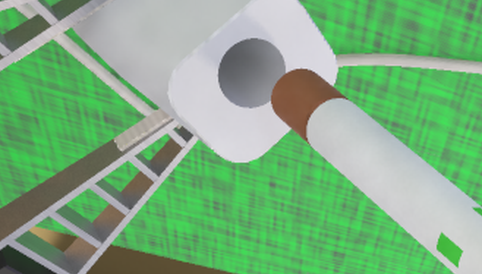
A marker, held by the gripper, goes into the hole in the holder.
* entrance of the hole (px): [253, 74]
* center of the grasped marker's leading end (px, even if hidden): [296, 94]
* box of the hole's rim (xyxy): [217, 38, 285, 107]
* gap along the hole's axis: 10.1 mm
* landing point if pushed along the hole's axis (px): [266, 73]

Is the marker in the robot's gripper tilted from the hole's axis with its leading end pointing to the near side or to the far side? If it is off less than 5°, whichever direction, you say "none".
none

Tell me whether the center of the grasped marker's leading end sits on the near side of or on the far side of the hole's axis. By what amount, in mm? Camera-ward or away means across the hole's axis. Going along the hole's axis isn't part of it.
2.4 mm to the far side
